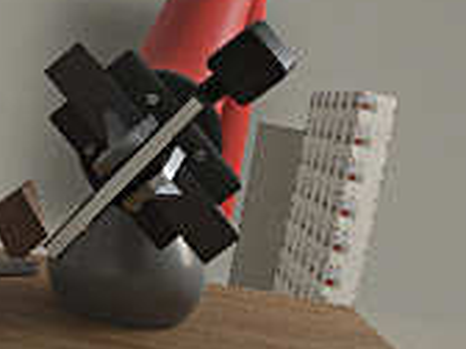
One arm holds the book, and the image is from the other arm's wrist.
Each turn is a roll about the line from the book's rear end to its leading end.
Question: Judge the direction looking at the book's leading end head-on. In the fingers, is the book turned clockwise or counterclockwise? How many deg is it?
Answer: Counterclockwise, 6°

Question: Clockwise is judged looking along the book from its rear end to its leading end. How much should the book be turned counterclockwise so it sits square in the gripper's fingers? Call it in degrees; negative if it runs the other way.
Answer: 6
